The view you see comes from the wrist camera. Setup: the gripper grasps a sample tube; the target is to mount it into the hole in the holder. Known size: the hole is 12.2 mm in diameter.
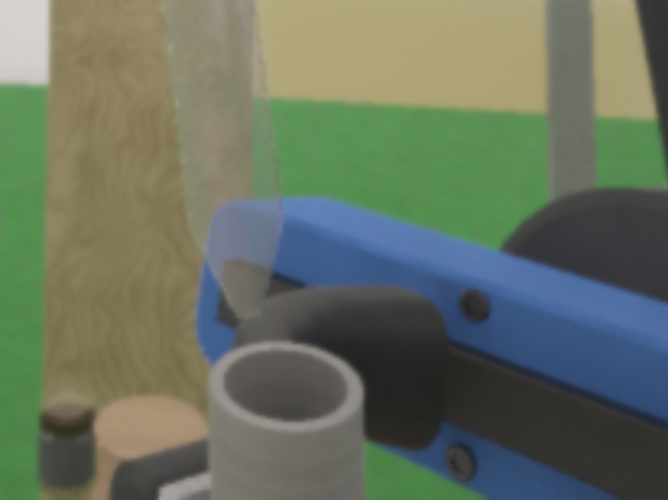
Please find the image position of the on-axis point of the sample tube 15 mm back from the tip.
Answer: (227, 148)
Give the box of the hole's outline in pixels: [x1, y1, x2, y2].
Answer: [223, 349, 347, 421]
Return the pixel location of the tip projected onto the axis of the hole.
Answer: (283, 298)
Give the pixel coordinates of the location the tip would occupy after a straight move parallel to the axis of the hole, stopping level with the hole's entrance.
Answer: (249, 402)
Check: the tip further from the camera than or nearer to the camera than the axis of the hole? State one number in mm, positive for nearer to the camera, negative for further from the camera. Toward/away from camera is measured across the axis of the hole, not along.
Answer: +3
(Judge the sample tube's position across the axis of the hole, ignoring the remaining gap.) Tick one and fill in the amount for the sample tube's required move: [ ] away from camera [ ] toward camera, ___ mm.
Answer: Away from camera, 3 mm
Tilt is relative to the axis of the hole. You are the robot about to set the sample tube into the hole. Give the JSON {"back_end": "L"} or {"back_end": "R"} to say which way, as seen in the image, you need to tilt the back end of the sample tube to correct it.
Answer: {"back_end": "R"}
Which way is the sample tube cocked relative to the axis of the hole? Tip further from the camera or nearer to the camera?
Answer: Nearer
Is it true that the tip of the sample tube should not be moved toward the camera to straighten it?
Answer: Yes
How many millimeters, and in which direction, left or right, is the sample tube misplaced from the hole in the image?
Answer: 3 mm, left
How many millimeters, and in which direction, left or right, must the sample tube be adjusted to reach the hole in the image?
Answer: 3 mm, right
